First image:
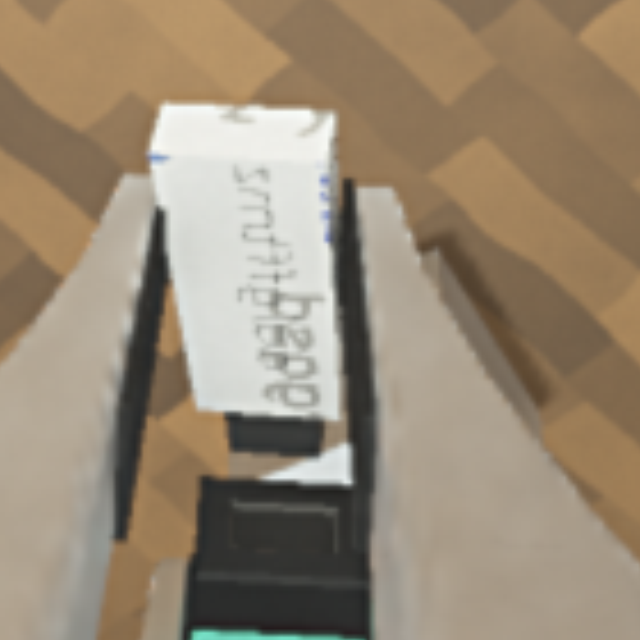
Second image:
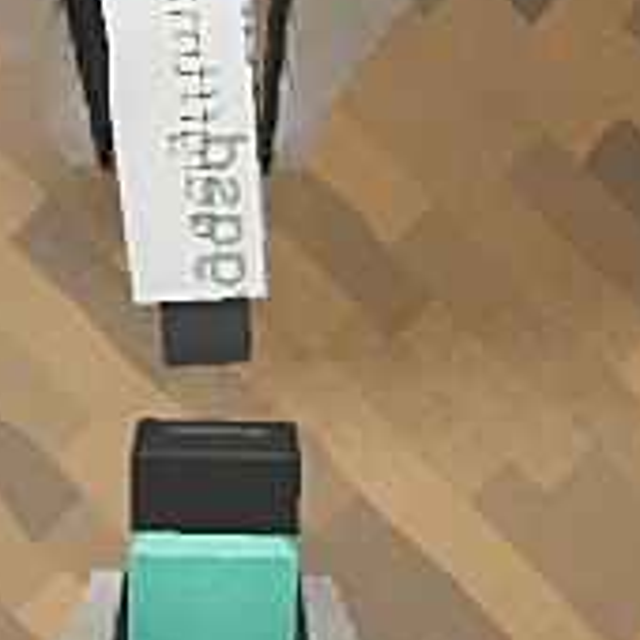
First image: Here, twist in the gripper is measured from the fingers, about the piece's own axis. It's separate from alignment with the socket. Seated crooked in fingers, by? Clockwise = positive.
+7°
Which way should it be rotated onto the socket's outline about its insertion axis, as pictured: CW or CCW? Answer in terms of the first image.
CCW
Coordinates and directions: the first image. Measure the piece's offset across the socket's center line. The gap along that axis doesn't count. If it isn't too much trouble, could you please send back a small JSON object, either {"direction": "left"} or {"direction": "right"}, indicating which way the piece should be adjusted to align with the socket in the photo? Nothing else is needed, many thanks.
{"direction": "right"}
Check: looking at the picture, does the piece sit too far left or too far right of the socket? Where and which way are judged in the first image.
Too far left
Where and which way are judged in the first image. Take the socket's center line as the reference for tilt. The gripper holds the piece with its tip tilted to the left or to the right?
The tip is tilted to the right.
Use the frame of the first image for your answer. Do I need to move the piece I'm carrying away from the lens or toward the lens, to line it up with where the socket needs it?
I need to move it toward the lens.
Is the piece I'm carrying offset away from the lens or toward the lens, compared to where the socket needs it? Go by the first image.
It's offset away from the lens.
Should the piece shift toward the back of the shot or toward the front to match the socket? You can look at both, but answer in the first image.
Toward the front
